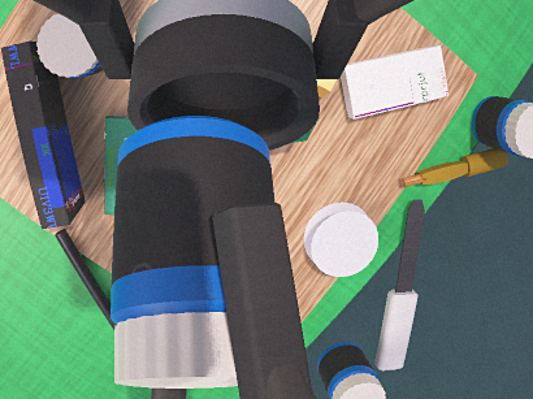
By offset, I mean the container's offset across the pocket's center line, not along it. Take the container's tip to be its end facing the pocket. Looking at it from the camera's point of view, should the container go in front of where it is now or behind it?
behind

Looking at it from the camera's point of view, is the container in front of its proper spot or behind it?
front

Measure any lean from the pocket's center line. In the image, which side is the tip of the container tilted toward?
Left

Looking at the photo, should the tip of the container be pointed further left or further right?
It should be pointed further right.

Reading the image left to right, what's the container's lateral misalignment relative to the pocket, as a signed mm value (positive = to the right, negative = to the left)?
-8 mm

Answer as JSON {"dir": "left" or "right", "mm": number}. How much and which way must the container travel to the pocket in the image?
{"dir": "right", "mm": 8}

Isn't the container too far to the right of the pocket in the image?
No

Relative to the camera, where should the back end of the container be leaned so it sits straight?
Away from the camera
